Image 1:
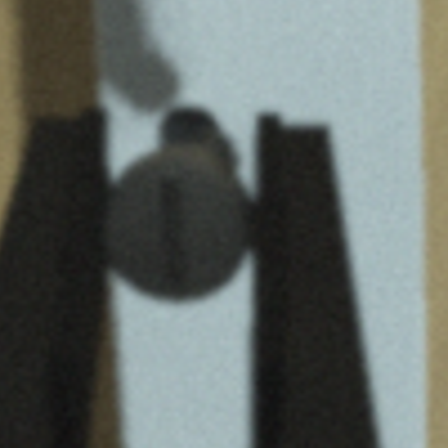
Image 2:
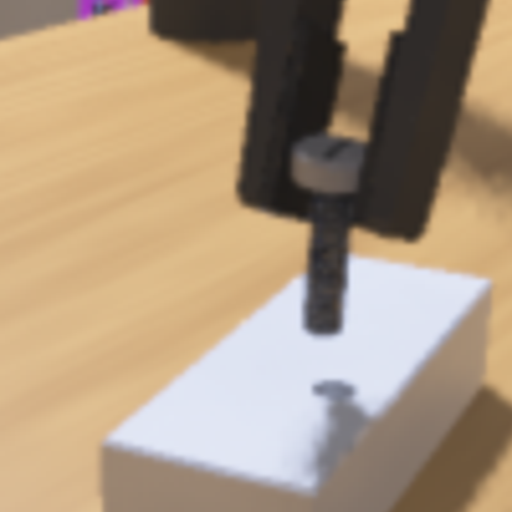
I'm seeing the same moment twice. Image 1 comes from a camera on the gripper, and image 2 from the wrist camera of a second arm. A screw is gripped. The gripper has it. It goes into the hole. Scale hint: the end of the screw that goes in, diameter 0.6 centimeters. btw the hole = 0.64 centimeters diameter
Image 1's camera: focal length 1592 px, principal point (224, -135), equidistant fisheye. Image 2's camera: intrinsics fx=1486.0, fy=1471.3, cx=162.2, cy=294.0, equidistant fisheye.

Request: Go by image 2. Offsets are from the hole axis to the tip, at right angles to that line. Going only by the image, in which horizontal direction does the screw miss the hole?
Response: Leftward
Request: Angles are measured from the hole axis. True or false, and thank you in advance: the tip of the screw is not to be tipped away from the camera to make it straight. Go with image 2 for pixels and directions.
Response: True
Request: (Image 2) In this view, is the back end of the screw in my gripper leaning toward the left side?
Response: No
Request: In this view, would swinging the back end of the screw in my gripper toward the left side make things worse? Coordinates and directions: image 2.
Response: No
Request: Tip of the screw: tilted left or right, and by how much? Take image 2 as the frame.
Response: Left by 2°
